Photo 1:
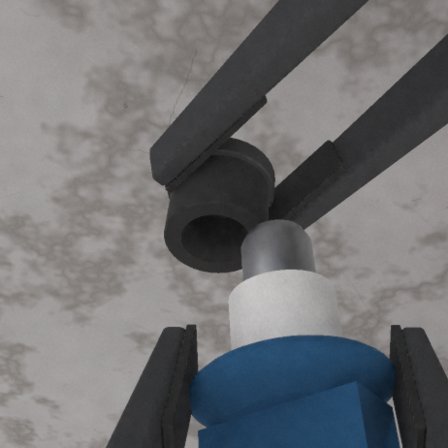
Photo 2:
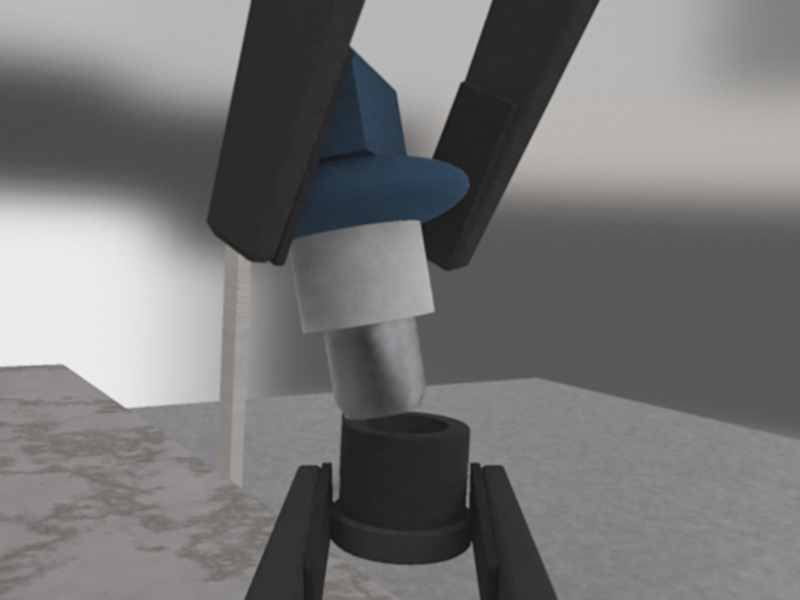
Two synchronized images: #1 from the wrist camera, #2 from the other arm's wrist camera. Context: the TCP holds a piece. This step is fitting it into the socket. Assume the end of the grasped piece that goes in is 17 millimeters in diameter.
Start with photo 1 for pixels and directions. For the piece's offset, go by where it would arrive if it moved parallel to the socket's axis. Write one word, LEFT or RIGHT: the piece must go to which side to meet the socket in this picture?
LEFT
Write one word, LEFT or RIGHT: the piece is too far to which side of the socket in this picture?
RIGHT
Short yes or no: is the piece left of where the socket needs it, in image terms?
No
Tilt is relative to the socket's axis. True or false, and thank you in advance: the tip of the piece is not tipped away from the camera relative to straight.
True
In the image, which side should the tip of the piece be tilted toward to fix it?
Right
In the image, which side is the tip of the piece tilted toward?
Left
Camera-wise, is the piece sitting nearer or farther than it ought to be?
nearer
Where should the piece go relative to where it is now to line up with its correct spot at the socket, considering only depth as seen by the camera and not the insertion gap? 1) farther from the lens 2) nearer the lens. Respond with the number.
1
